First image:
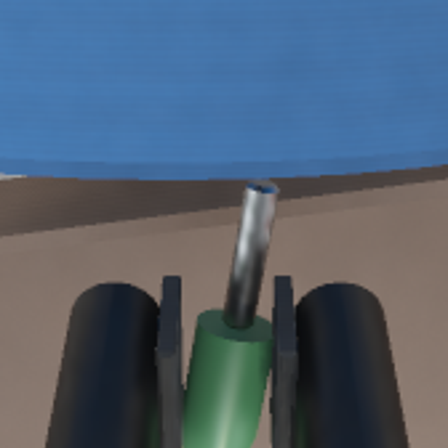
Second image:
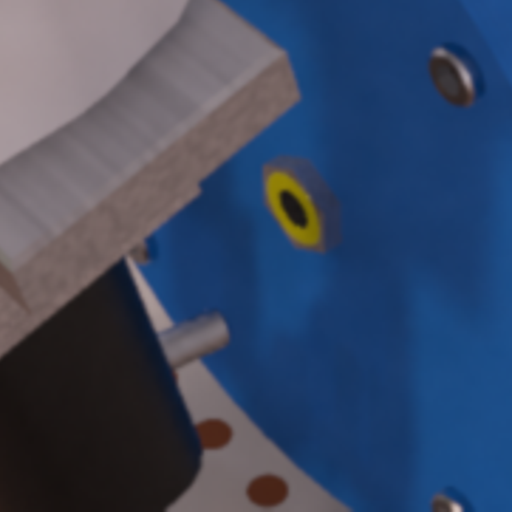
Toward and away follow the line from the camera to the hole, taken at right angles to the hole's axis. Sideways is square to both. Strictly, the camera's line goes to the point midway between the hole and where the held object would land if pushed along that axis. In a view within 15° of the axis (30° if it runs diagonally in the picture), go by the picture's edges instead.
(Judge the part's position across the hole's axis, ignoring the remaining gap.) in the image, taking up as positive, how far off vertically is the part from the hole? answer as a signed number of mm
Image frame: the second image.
-6.1 mm

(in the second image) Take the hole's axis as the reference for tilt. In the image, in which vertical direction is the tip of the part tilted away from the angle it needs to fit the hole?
Down

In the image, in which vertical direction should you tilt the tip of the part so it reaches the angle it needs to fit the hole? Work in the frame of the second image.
Up

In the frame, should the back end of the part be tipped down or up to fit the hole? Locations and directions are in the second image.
down

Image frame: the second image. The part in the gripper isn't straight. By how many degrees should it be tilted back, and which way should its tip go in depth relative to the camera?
7°, tip away from the camera
